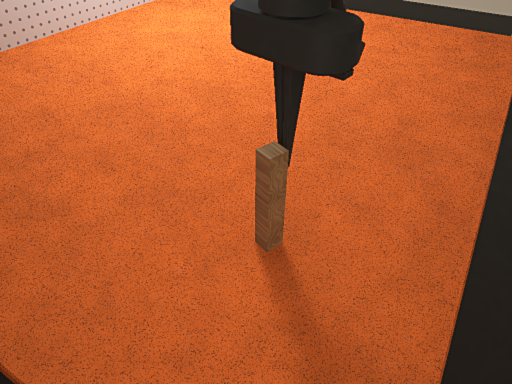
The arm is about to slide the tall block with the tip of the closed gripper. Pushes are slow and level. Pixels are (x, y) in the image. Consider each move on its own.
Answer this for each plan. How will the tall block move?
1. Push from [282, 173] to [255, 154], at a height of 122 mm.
It starts to tip over.
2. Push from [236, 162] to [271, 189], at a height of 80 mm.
It starts to tip over.
